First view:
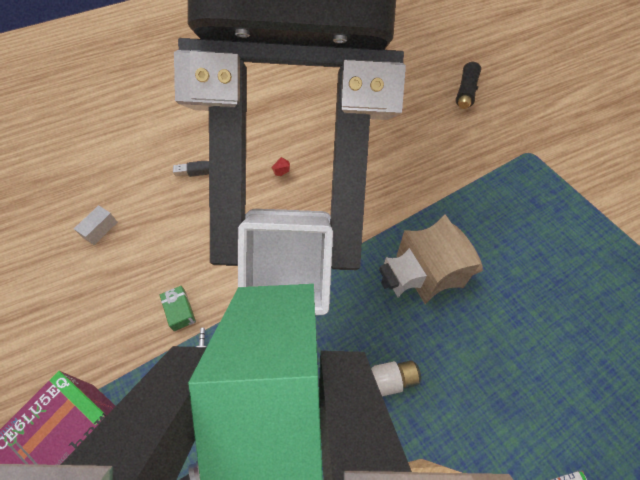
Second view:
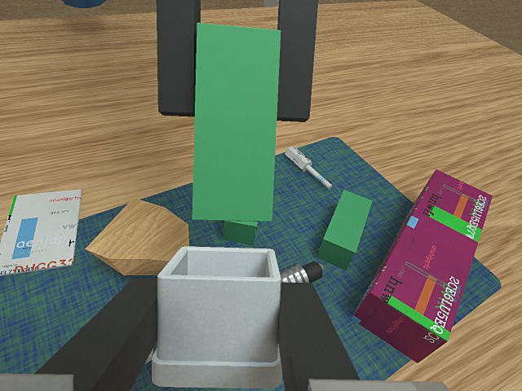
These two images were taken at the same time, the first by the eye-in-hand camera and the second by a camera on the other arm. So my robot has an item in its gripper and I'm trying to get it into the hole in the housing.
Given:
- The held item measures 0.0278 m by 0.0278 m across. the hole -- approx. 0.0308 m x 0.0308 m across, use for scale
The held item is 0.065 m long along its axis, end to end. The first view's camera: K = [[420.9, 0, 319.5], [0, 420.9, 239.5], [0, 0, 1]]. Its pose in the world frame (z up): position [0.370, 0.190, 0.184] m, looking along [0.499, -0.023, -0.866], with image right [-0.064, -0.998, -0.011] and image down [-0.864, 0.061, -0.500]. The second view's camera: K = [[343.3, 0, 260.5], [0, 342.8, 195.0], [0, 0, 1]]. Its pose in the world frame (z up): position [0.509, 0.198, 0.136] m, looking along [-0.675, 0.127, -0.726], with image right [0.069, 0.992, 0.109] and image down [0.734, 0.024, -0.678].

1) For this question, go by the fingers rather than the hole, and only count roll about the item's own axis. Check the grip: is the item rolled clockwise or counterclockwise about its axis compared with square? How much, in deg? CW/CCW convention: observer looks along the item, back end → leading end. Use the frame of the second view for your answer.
counterclockwise, 5°
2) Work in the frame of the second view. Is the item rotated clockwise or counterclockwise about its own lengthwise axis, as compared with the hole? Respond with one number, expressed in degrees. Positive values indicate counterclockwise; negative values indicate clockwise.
5
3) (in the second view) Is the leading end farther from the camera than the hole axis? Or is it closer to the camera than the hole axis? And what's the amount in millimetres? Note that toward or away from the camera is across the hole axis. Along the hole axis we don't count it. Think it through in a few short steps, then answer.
The second view: leading end at (231, 215), hole at (224, 260)
The first view: leading end at (278, 320), hole at (284, 270)
Let g be the gap along the axis, d the offset away from the second view's camera, and s the offset to the right in the second view
s ≈ 2.3 mm
In the second view it looks 17.4 mm out along the axis: 0.96 g + 0.28 d = 17.4
In the first view it looks 18.9 mm out along the axis: 0.27 g + 0.94 d + 0.2 s = 18.9
Solving: g = 13.5 mm, d = 15.7 mm
So: farther, 15.7 mm
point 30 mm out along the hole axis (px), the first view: (280, 294)
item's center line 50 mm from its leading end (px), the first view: (264, 397)
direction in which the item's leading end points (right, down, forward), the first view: [-0.03, -0.21, 0.98]
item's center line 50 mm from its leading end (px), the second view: (236, 83)
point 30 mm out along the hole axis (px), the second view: (226, 174)
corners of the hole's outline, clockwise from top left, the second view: (187, 248), (266, 250), (270, 276), (168, 273)
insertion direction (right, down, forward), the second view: [-0.04, 0.99, 0.10]
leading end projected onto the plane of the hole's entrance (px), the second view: (230, 249)
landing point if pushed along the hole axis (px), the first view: (280, 307)
